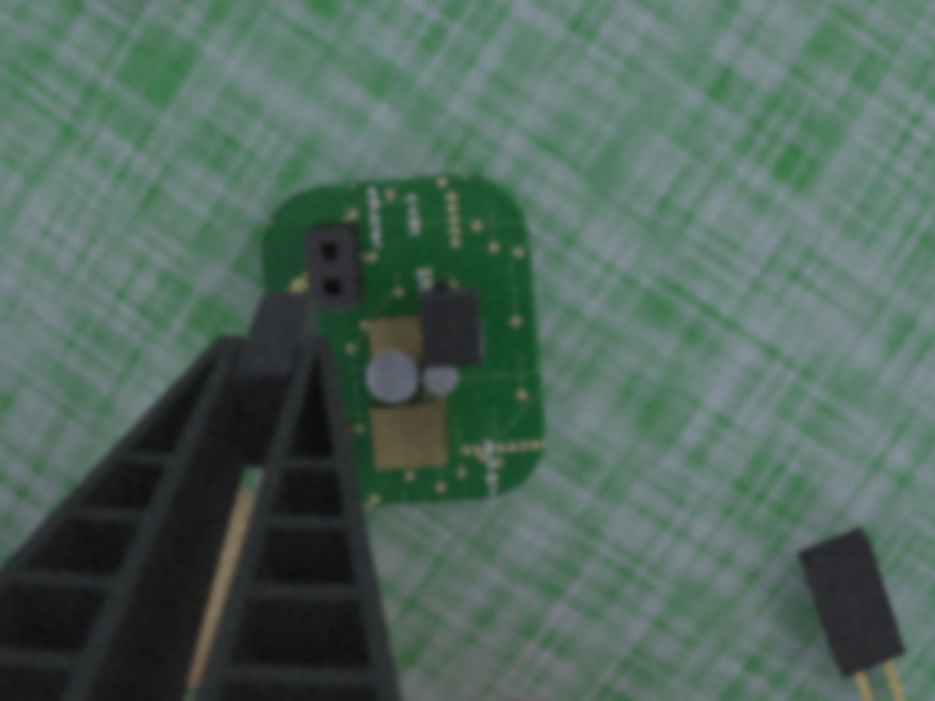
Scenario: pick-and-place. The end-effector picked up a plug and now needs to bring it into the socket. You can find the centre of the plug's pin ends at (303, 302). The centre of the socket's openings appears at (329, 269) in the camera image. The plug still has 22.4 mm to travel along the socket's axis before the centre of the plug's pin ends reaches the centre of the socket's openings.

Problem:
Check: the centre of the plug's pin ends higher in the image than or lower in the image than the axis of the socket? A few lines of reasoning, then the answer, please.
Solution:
Tip at (303, 302), socket at (329, 269)
Gap along the axis ≈ 22.4 mm
Pushed straight in, it lands at (330, 278)
Its miss has a component of 9.3 px toward the bottom of the picture
Scale that way ≈ 6.94 px/mm
Offset = 9.3 / 6.94 = 1.3 mm
So: Lower
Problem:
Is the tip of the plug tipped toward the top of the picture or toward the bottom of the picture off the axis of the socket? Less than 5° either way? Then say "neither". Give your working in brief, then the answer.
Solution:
Tip at (303, 302)
30 mm back along its center line: (270, 413)
If it were straight, that would be at (252, 346)
The difference has a component of 68.2 px toward the bottom of the picture
At about 9.38 px/mm, that's 68.2 / 9.38 = 7.3 mm
Its back end leans asin(7.3 / 30) = 14° that way, so its tip points toward the top of the picture
So: Up
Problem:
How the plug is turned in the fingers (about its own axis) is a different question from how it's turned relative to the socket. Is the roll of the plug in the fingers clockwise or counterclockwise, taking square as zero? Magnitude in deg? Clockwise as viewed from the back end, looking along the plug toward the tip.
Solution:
Counterclockwise, 4°
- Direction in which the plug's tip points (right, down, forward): [0.00, -0.26, 0.97]
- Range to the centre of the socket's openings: 18.5 cm
